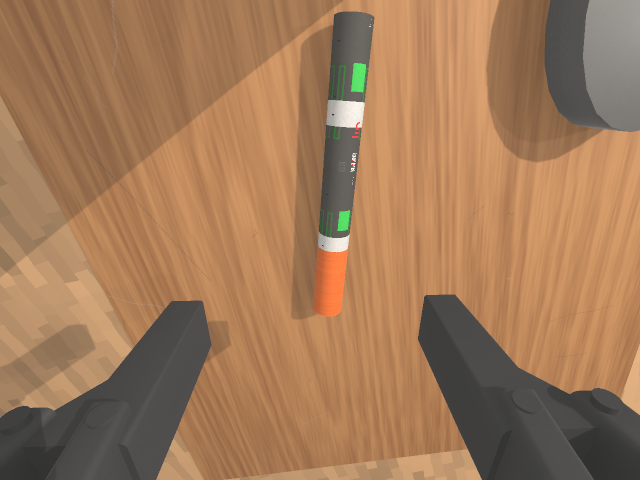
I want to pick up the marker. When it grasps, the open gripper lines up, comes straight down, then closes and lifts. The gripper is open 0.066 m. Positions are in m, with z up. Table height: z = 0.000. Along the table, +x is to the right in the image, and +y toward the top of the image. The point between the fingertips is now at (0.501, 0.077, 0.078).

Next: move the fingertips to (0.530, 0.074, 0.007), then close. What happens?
It's held firmly, and lifts cleanly.

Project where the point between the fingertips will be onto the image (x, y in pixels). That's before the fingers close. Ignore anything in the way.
(368, 237)

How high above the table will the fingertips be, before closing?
0.007 m

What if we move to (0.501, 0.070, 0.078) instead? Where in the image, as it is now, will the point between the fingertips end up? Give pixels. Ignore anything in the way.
(315, 340)

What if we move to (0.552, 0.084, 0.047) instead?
(439, 254)
